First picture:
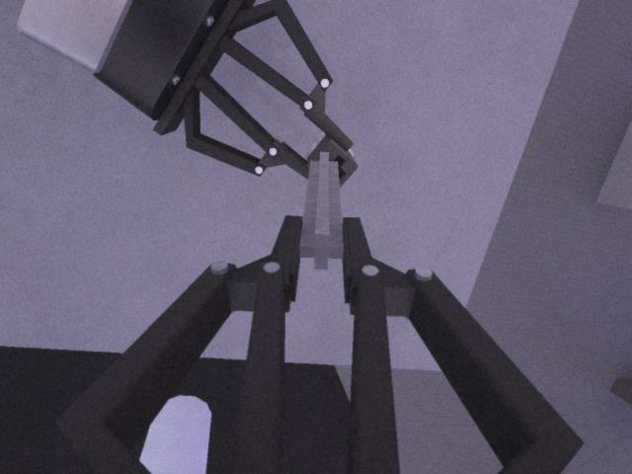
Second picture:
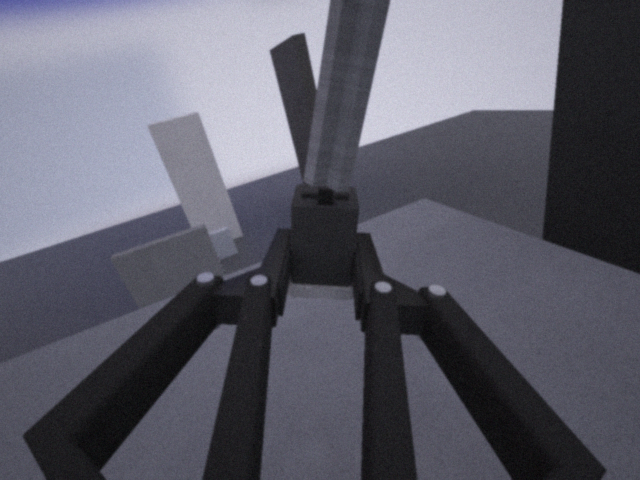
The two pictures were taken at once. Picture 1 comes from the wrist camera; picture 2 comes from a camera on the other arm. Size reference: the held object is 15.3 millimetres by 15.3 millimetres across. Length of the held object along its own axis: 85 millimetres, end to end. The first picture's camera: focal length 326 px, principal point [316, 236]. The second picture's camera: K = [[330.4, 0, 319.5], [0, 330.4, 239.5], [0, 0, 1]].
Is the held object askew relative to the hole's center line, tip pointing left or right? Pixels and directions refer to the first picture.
Right
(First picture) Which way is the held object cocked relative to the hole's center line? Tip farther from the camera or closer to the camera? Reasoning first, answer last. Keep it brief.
If it were straight, the held object would be seen about 16° from end-on
It's seen about 21° from end-on
Its tail end leans 21 - 16 = 5° farther from the camera, so its tip points closer to the camera
Answer: Closer
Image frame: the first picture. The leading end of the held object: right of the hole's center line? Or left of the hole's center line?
Left
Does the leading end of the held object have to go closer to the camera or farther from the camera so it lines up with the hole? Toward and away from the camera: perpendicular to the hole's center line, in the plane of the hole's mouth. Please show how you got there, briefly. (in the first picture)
The first picture: tip at [324, 165], hole at [333, 169]
The second picture: tip at [327, 182], hole at [325, 195]
Let g be the gap along the axis, d the offset away from the first picture's camera, and s the offset to the right in the first picture
s ≈ -4.4 mm
In the first picture it looks -3.7 mm out along the axis: 0.29 g + 0.96 d + 0.04 s = -3.7
In the second picture it looks 4.3 mm out along the axis: 0.94 g + 0.29 d + 0.19 s = 4.3
Solving: g = 7.3 mm, d = -5.9 mm
Answer: Farther
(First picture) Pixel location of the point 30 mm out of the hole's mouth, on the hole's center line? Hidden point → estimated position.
[338, 185]
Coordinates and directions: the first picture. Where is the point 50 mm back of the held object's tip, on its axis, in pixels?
[322, 206]
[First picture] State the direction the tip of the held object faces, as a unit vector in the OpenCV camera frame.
[0.03, -0.55, 0.84]
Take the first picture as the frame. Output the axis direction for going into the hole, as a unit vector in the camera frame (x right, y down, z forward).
[-0.05, -0.46, 0.88]
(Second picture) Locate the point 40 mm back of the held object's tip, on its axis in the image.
[354, 35]
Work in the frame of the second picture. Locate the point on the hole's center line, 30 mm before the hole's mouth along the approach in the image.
[330, 102]
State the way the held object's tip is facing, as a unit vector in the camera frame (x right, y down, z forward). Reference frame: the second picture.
[-0.16, 0.87, 0.47]
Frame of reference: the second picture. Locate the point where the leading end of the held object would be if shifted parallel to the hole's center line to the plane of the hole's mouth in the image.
[326, 203]
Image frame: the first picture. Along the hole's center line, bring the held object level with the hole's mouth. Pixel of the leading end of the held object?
[323, 161]
